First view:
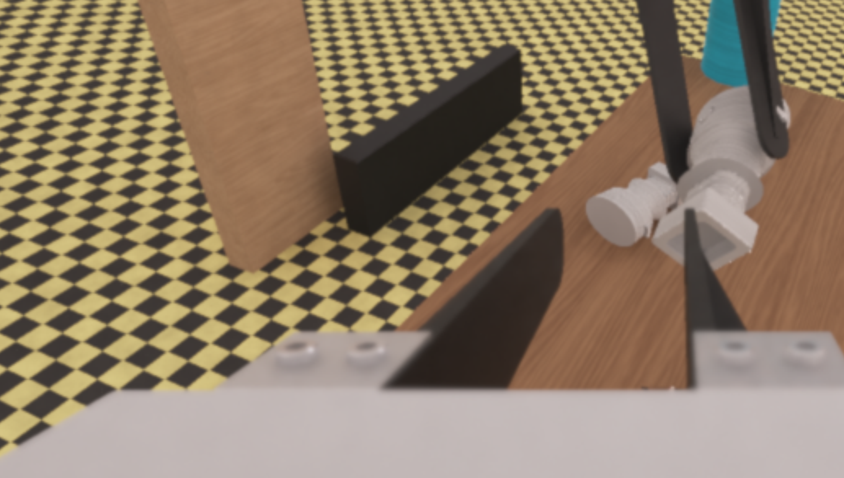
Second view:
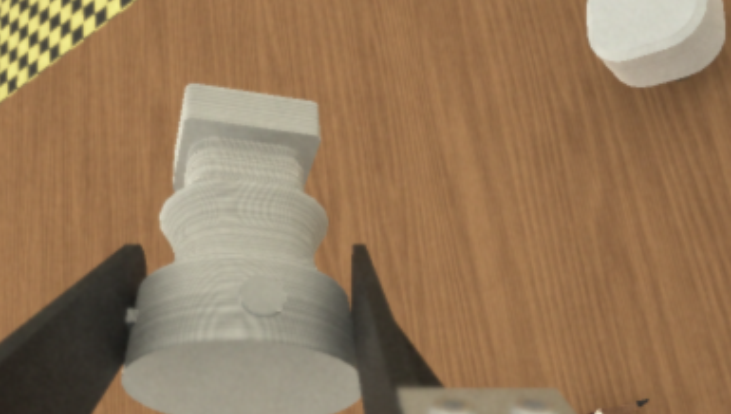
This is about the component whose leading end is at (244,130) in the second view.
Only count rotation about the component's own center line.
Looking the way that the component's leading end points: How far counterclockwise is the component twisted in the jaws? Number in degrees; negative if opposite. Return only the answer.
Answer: -14
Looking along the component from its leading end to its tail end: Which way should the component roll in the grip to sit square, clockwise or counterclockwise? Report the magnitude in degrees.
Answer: Clockwise, 14 deg
